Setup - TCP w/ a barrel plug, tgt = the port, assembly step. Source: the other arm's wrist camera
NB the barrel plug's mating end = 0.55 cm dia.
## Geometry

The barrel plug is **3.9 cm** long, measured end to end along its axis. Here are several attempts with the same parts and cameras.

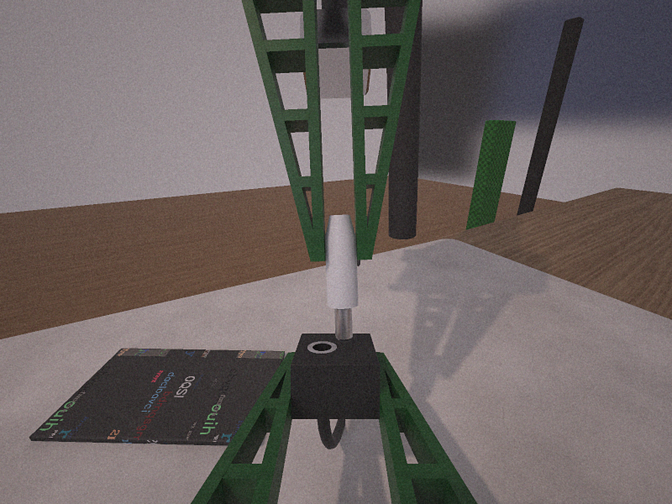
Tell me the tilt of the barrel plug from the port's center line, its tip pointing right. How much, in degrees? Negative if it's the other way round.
2
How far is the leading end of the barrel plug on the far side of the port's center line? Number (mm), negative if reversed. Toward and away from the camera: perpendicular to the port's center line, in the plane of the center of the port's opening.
-2.1
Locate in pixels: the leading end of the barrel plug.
(344, 338)
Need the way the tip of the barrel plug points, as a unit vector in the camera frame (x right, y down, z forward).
[0.04, 1.00, 0.06]

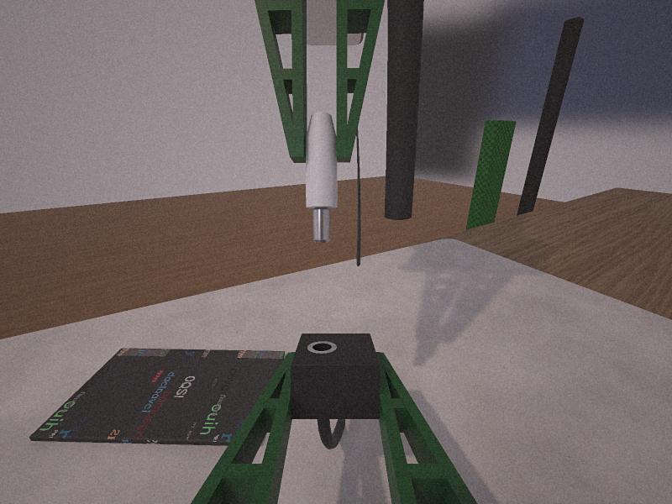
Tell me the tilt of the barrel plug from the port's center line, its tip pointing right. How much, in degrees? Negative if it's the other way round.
0
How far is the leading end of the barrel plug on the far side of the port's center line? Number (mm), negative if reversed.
0.0
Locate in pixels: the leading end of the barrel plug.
(321, 242)
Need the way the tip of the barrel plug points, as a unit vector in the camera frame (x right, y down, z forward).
[0.00, 1.00, 0.06]

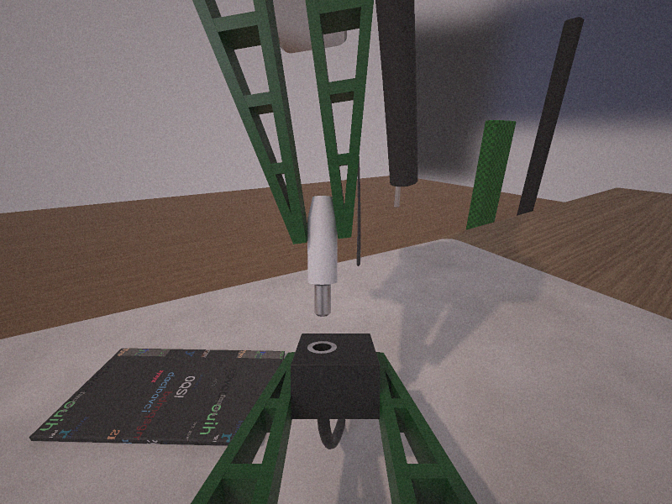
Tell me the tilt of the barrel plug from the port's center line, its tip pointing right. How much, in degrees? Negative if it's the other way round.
0
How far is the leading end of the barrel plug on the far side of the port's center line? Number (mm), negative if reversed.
2.8
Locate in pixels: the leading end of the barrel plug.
(322, 315)
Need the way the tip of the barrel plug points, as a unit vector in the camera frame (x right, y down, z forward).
[0.00, 1.00, 0.04]

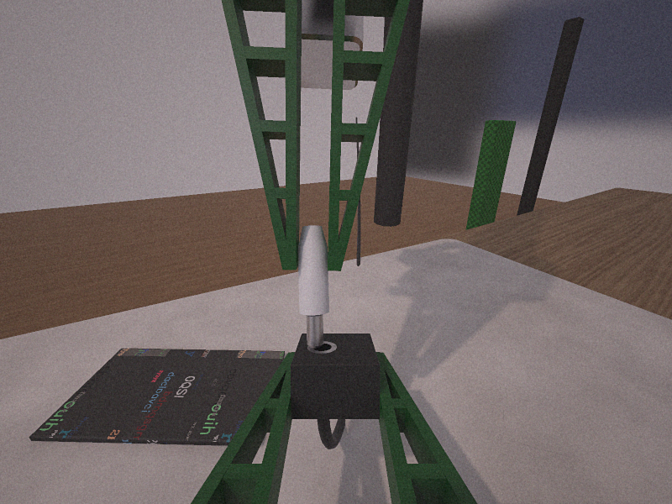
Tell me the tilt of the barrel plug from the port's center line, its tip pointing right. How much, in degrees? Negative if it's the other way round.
1
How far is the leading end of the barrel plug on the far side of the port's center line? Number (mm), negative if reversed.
0.2
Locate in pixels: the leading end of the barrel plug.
(315, 346)
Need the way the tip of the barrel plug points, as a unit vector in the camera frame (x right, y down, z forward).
[0.03, 1.00, -0.03]

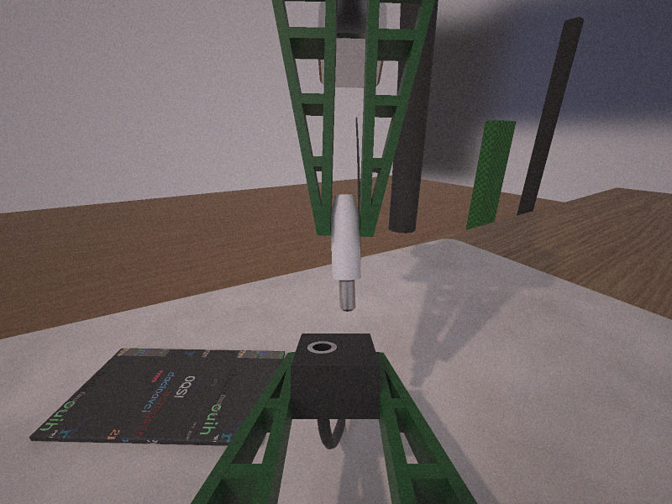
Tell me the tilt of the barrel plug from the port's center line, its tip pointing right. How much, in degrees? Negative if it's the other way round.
2
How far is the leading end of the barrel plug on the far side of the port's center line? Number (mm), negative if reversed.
5.7
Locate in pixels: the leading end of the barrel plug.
(347, 310)
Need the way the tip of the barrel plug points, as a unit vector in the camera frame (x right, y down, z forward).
[0.03, 1.00, 0.04]

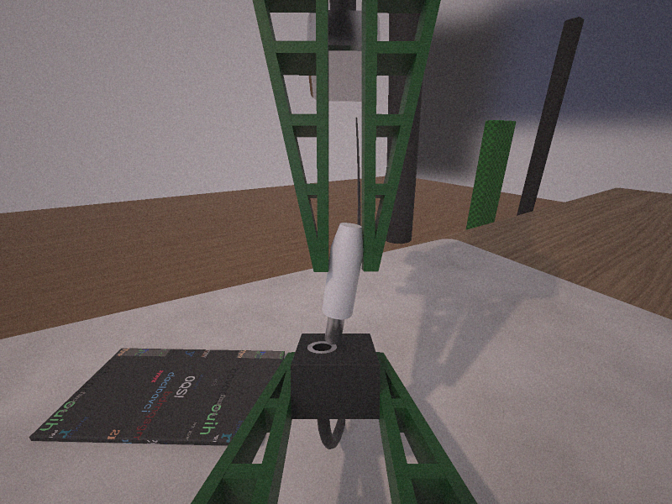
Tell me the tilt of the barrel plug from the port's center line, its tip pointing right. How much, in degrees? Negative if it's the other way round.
-8
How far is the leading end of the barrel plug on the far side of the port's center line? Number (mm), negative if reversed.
0.5
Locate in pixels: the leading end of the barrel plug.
(332, 341)
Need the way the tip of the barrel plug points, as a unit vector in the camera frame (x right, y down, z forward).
[-0.14, 0.95, 0.27]

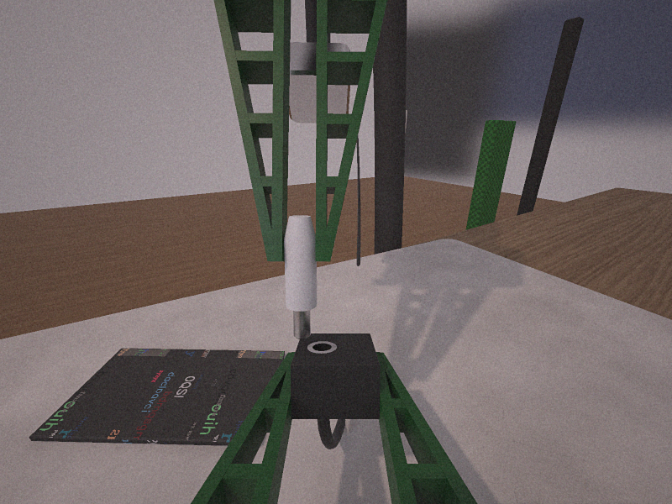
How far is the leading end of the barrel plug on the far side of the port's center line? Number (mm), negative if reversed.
0.7
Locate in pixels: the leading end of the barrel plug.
(302, 336)
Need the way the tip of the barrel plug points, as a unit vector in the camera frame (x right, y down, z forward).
[-0.01, 0.98, 0.20]

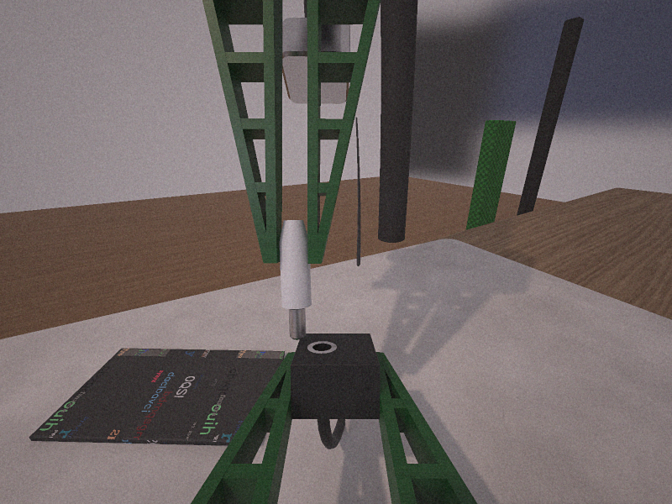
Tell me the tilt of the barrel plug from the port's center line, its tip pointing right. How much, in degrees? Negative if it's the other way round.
2
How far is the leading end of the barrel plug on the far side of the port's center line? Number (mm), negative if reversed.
3.3
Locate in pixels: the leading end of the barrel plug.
(298, 337)
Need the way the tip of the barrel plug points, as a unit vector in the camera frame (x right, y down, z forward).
[0.03, 1.00, 0.06]
